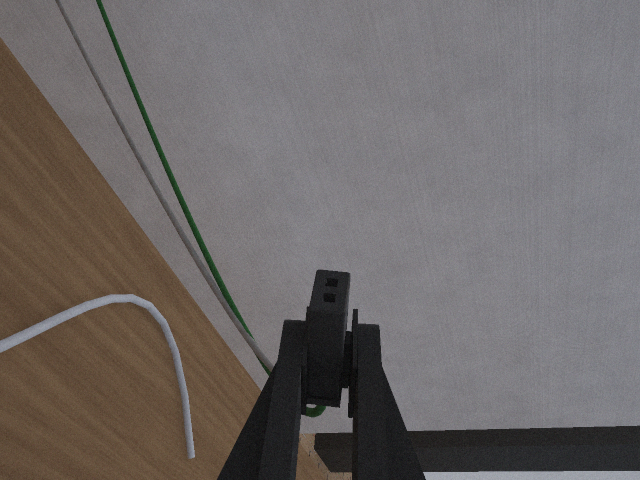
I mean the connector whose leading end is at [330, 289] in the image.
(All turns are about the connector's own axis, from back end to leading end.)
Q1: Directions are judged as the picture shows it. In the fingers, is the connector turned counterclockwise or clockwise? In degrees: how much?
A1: Clockwise, 5°

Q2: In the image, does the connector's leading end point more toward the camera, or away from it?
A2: Toward
